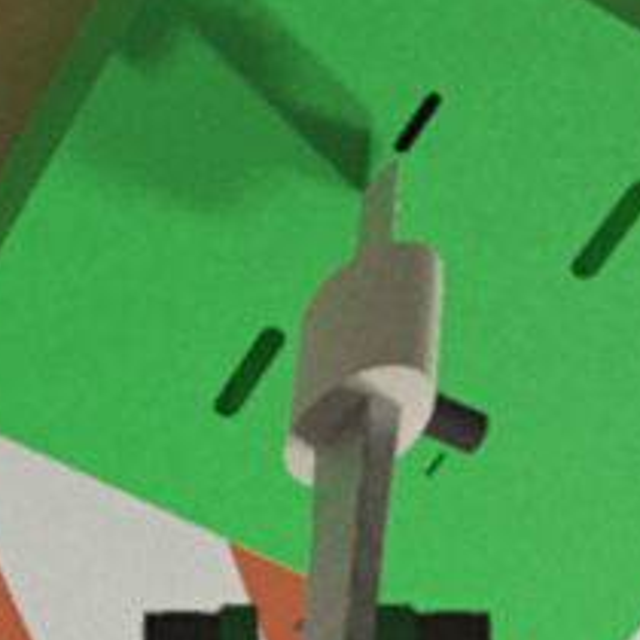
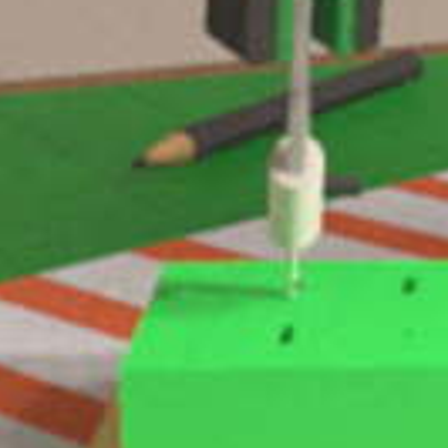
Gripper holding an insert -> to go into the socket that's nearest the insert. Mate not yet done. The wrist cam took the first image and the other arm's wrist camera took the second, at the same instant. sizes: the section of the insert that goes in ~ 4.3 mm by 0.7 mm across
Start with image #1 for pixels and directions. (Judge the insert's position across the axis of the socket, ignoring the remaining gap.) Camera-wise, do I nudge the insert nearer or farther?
nearer
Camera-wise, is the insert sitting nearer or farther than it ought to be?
farther
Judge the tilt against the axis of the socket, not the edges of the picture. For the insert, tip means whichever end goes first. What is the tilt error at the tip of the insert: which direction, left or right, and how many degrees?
Right, 8°
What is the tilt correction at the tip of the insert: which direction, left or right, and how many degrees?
Left, 8°
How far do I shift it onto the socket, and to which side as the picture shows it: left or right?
2.7 mm to the right
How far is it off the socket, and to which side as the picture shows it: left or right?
2.7 mm to the left
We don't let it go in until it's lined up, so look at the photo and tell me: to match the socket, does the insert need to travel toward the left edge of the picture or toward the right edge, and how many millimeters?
Toward the right edge, 2.7 mm
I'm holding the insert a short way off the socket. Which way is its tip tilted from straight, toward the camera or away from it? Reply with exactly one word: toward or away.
toward
